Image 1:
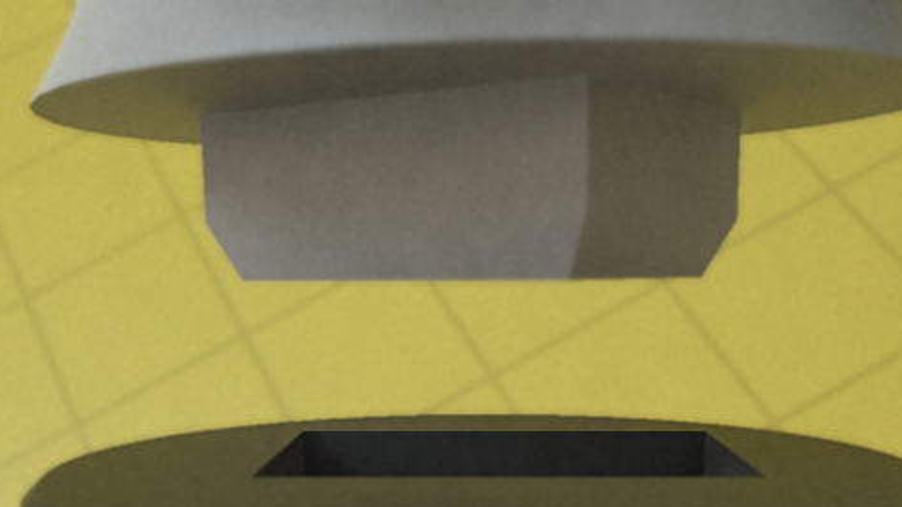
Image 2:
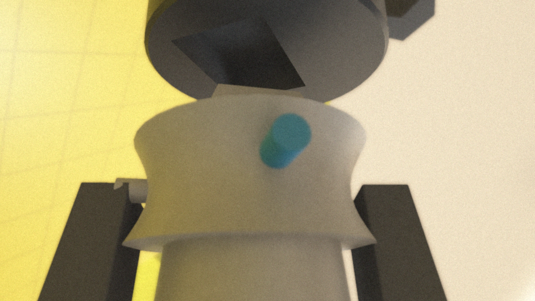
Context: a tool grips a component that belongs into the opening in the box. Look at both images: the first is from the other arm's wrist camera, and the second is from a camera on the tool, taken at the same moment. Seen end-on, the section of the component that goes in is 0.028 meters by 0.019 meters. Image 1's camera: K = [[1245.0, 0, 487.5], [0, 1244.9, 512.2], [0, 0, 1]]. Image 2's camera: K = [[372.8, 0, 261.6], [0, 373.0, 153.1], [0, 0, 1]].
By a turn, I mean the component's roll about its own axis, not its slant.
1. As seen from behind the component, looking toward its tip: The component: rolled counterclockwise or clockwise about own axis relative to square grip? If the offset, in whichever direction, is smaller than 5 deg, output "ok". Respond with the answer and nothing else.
Clockwise
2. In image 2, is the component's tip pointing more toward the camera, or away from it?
Away
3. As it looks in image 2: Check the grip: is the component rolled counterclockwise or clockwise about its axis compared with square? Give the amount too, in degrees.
Clockwise, 10 deg
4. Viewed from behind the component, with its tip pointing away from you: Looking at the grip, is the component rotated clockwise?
Yes
